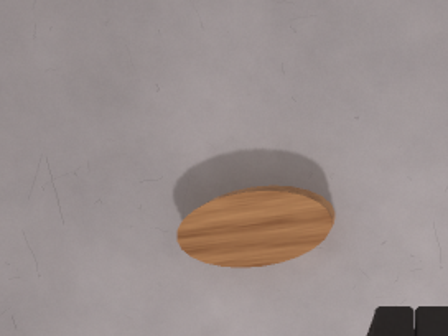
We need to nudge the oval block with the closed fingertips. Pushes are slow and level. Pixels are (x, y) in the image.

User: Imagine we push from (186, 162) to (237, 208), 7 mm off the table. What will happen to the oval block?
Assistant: It slides along with almost no turn.
